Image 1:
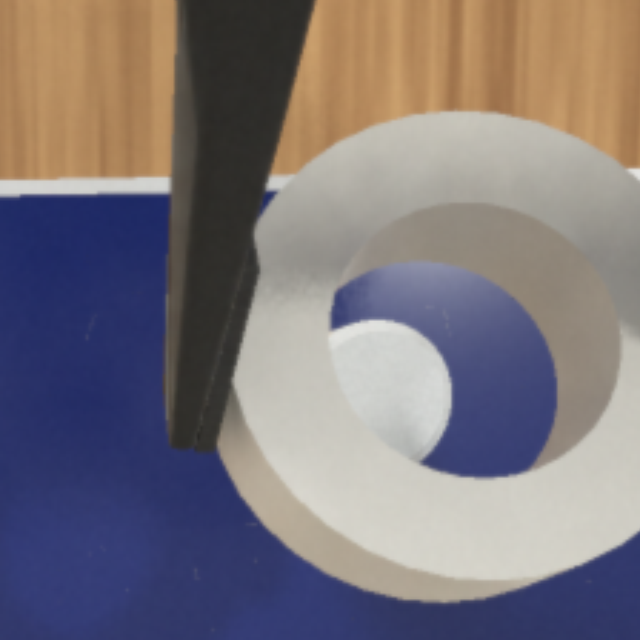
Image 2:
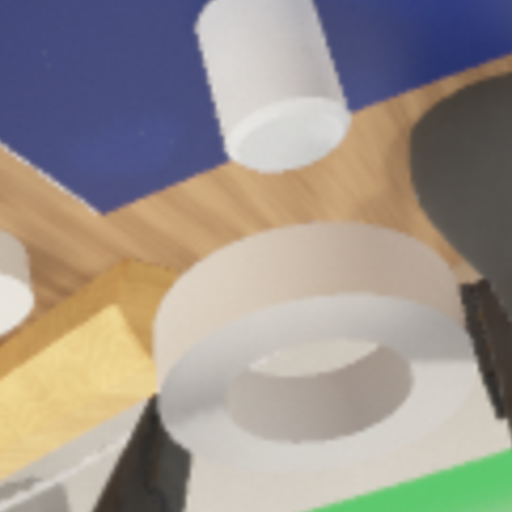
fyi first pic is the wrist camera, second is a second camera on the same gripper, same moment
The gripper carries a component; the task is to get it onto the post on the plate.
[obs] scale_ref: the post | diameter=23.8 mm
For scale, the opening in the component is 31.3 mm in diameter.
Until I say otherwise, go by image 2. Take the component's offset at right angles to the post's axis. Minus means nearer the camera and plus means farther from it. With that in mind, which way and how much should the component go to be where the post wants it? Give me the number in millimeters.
-1 mm

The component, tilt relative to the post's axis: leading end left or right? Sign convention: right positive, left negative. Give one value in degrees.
3.9

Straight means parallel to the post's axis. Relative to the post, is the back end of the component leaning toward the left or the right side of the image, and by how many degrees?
Toward the left side, 3.9 degrees

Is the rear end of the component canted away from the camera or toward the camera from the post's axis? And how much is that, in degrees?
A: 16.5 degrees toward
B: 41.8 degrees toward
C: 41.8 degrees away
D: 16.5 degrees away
A

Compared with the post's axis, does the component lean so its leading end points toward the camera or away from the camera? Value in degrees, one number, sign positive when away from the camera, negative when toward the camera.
16.5

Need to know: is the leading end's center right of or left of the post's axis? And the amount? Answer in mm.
6 mm left
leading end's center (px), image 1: (426, 383)
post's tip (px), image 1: (377, 399)
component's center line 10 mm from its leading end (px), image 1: (459, 352)
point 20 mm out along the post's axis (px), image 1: (426, 393)
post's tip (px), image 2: (291, 142)
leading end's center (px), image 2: (308, 325)
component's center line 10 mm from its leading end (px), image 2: (316, 373)
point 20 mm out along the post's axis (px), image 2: (317, 236)
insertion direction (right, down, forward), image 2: [-0.25, -0.92, 0.29]
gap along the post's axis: 35 mm
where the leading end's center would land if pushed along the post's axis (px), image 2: (261, 152)
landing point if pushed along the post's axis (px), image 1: (338, 396)
